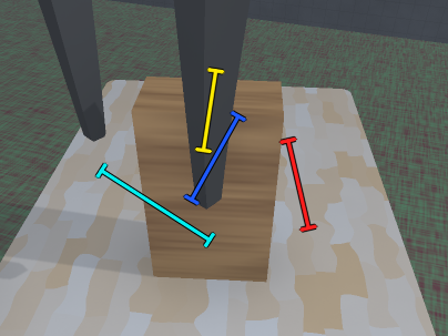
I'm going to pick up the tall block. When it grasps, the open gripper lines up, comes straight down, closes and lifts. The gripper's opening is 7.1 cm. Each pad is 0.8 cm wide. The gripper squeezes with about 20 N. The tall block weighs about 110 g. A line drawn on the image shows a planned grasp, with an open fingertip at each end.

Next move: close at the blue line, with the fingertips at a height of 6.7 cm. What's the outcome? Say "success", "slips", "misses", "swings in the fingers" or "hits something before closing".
success
